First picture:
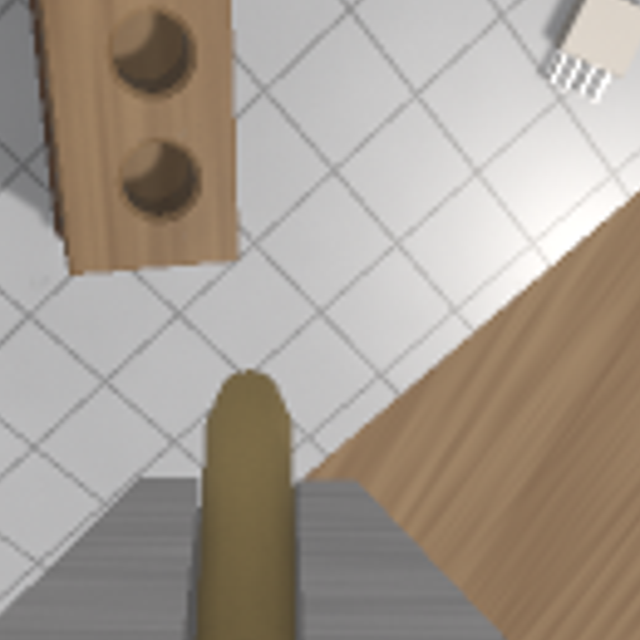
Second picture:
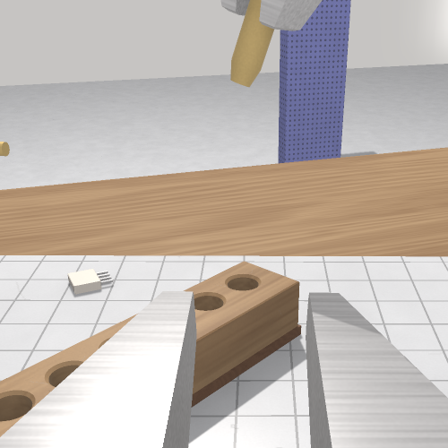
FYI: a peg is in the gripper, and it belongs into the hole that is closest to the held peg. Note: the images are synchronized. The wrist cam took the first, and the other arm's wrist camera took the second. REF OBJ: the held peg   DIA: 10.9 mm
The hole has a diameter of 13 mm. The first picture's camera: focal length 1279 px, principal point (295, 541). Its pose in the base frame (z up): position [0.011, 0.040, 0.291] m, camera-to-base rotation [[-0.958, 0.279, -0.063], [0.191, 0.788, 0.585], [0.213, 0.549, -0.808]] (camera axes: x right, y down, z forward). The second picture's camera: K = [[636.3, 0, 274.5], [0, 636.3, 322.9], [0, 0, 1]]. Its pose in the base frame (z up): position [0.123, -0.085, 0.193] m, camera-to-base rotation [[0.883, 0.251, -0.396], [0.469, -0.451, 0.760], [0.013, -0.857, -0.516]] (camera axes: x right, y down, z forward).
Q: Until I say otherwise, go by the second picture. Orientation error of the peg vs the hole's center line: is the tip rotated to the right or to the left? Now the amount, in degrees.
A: Left, 20 degrees
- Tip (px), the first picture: (249, 391)
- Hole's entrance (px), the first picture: (160, 181)
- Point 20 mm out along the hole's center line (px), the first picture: (175, 221)
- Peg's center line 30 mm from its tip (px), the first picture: (246, 580)
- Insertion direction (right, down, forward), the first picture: [-0.21, -0.55, 0.81]
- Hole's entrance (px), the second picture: (242, 282)
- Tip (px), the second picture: (240, 83)
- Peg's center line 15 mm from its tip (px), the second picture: (254, 39)
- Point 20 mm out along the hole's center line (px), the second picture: (242, 237)
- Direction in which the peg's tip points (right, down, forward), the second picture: [-0.34, 0.85, 0.39]
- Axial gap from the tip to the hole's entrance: 78.2 mm
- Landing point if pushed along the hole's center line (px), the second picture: (243, 280)
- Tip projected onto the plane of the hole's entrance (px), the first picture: (167, 189)
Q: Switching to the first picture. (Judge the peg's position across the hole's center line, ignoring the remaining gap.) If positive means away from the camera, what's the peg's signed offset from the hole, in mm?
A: +1.8 mm
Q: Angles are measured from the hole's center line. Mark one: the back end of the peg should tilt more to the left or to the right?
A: right
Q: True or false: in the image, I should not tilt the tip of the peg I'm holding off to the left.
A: False
